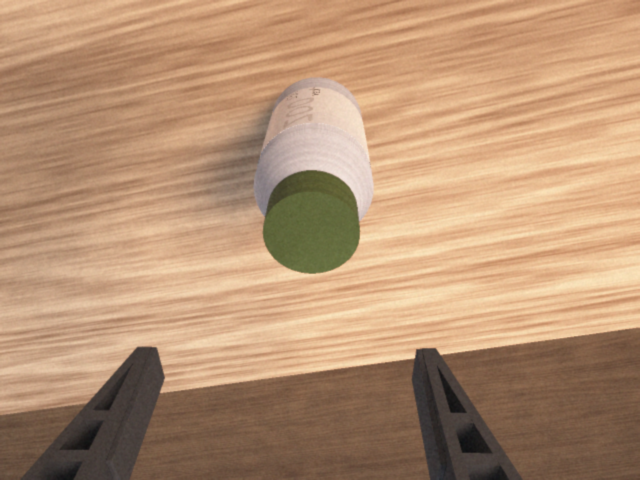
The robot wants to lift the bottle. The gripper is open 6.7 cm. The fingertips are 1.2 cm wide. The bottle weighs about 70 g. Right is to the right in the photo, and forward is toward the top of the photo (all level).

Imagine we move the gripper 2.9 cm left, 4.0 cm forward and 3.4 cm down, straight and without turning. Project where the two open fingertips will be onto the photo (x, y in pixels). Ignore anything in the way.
(67, 169) and (305, 169)

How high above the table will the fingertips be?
8.4 cm

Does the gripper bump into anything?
Yes

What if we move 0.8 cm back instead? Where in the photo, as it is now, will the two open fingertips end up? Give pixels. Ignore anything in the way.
(166, 382) and (410, 384)

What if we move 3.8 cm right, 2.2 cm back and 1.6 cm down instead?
(306, 374) and (518, 376)

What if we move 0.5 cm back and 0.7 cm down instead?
(171, 357) and (408, 359)

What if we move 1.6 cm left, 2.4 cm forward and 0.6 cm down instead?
(89, 279) and (357, 280)
